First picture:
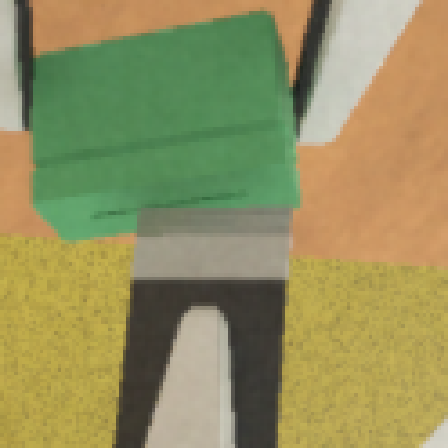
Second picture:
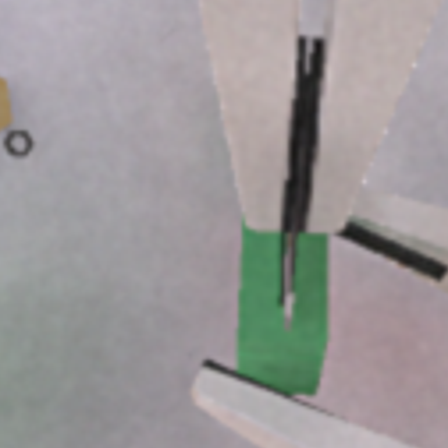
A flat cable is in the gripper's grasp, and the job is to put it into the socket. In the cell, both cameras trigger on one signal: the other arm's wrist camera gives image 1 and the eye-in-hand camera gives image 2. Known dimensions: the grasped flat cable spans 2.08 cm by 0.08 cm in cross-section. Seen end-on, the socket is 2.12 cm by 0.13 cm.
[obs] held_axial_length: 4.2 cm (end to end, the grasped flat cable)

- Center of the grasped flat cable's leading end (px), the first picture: (214, 208)
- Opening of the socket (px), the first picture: (167, 205)
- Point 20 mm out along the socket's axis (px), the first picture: (174, 348)
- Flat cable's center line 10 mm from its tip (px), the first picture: (207, 279)
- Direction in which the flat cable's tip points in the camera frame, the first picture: [0.11, -0.93, 0.34]
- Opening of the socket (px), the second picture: (285, 248)
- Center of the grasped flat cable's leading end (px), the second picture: (288, 277)
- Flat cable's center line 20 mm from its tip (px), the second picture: (295, 198)
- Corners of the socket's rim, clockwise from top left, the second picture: (282, 194), (290, 194), (287, 304), (279, 304)
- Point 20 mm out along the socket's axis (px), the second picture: (291, 182)
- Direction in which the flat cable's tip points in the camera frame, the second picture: [-0.02, 0.57, 0.82]
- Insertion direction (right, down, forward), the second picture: [-0.01, 0.45, 0.89]
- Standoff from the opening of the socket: 1.6 mm
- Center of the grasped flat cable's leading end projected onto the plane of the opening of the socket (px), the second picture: (287, 282)
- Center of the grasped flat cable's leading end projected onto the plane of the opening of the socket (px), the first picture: (213, 197)
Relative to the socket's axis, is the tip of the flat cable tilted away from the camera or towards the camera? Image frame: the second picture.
Towards
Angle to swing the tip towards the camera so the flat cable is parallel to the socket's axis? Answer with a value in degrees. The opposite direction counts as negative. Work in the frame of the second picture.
-8
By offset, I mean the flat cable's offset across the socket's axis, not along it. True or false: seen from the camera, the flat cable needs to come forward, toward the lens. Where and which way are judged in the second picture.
False
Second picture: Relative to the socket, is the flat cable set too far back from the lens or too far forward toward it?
Too far forward toward the lens, 6.4 mm.
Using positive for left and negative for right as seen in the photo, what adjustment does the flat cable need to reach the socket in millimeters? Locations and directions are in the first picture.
+6.2 mm
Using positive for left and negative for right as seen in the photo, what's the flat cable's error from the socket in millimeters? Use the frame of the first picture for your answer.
-6.2 mm
